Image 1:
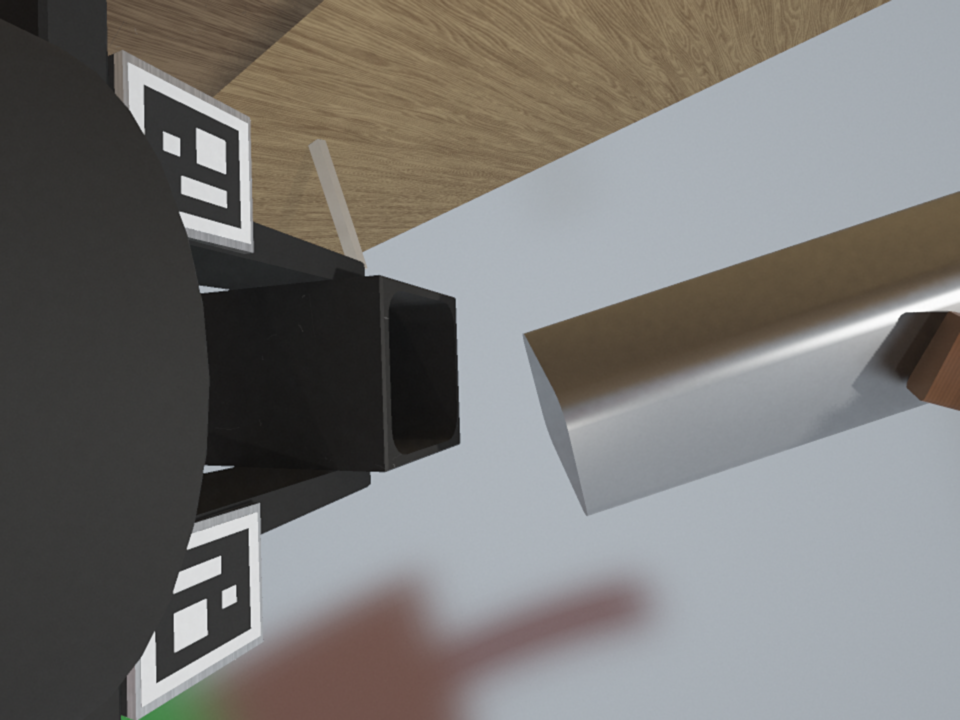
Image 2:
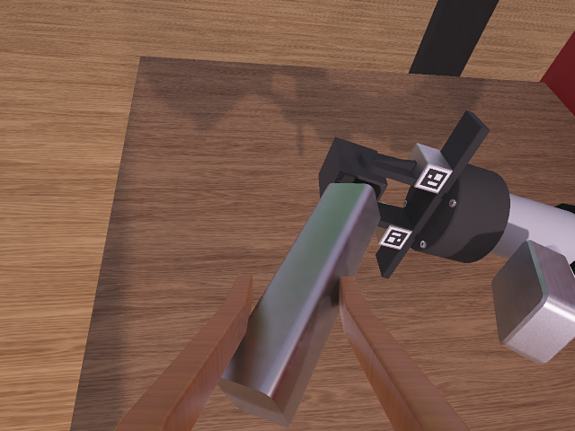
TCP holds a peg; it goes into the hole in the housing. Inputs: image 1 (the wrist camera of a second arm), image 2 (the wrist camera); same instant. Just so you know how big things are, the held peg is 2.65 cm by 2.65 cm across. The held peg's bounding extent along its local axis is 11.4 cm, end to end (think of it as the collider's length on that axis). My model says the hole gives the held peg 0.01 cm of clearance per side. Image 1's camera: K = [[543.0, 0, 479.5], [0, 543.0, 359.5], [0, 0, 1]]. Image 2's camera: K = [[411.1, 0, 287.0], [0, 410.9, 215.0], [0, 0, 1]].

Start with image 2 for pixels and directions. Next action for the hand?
Tilt the peg's rear end 25° right and 4° toward the camera, pivoting on its leading end. Turn it 36° clockwise, as seen from its rear end. Shift the peg 12 mm away from the camera. Then push it straight in.
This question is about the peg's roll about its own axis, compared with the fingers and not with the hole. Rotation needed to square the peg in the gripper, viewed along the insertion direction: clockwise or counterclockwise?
Clockwise
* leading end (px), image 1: (553, 421)
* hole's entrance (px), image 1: (427, 371)
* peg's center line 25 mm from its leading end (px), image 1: (688, 377)
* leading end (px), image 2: (353, 202)
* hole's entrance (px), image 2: (353, 198)
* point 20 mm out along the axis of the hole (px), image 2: (357, 218)
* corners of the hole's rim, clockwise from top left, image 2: (341, 173), (384, 186), (364, 221), (324, 209)
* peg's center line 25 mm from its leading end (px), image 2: (337, 234)
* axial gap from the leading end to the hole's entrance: 21 mm
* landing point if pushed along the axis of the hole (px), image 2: (349, 182)
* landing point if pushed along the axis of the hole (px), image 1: (443, 421)
